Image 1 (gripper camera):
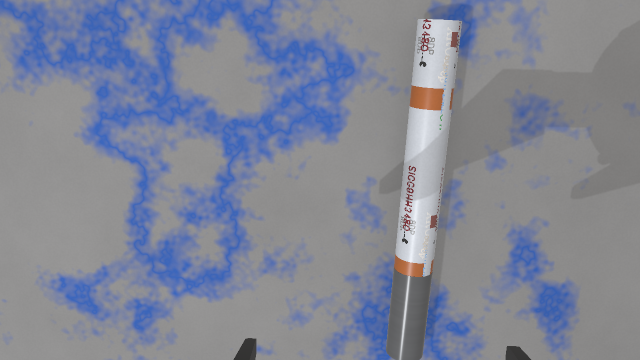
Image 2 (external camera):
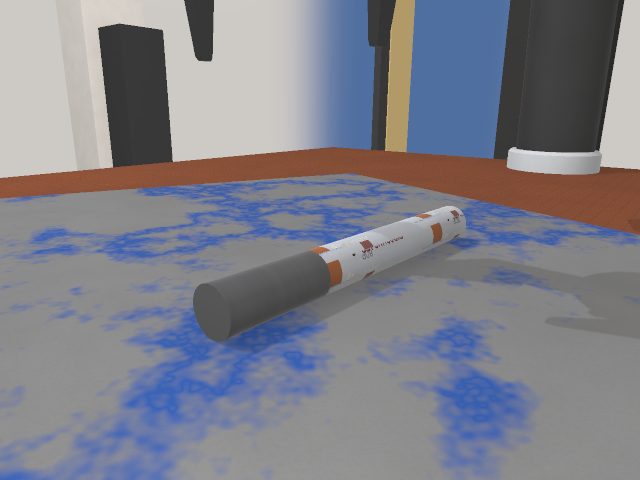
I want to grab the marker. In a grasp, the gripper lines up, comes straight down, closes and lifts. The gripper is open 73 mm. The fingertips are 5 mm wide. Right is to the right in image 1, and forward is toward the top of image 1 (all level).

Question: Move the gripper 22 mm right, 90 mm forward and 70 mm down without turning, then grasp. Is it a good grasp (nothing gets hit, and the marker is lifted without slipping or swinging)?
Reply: Yes.

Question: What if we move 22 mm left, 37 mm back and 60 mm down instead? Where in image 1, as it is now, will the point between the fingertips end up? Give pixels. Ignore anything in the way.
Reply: (313, 341)
